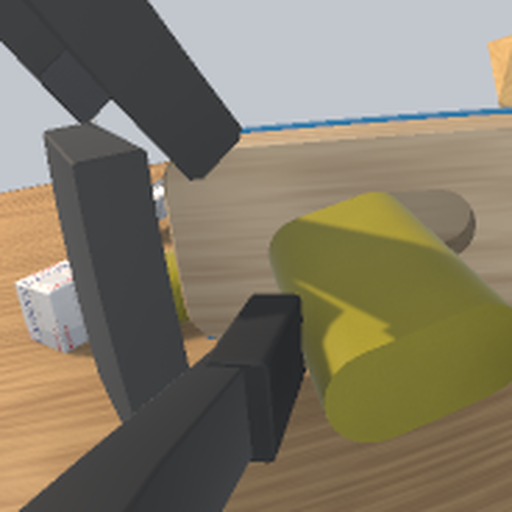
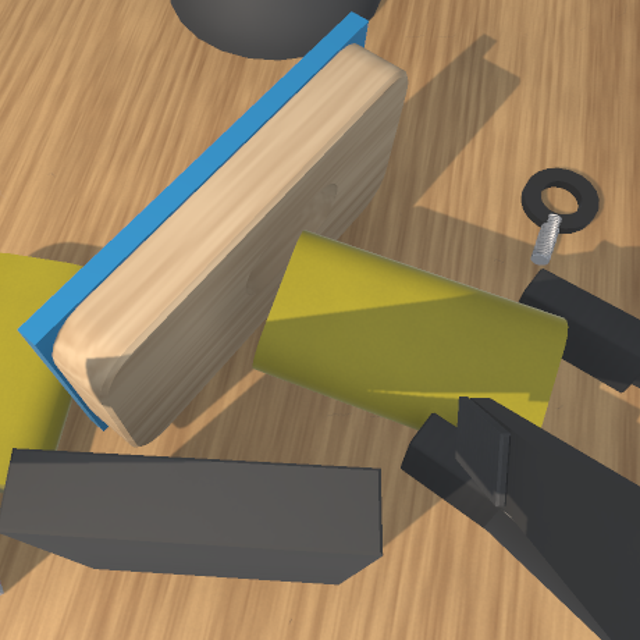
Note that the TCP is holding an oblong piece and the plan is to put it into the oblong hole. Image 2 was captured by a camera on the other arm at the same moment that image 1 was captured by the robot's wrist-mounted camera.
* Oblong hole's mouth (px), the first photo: [403, 227]
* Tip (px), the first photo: [339, 239]
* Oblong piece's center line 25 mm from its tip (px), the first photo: [364, 277]
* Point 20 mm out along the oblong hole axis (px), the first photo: [402, 253]
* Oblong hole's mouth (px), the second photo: [292, 239]
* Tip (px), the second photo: [278, 298]
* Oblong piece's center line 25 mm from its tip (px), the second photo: [370, 331]
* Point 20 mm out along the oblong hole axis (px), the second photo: [352, 280]
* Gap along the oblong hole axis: 9 mm
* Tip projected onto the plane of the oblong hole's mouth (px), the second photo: [253, 280]
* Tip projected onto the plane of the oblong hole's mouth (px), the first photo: [342, 229]

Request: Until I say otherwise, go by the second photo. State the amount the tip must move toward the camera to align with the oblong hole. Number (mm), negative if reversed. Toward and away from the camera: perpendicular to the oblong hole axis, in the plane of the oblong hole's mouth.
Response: -8

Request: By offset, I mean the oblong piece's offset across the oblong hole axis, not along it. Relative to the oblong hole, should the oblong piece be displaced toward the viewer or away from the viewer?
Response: Away from the viewer

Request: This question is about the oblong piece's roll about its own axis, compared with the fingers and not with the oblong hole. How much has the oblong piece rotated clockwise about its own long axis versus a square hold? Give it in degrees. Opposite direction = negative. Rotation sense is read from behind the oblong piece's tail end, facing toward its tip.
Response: -15

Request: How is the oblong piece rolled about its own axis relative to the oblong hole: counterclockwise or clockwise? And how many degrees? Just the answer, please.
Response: 11 deg counterclockwise

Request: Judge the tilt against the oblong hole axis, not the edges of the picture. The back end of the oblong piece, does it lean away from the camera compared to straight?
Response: Yes

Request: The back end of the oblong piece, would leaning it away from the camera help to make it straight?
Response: No

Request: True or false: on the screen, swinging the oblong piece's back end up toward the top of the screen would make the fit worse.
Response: True

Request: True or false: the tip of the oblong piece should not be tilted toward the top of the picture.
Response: False

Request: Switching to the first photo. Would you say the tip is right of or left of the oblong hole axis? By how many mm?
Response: 17 mm left
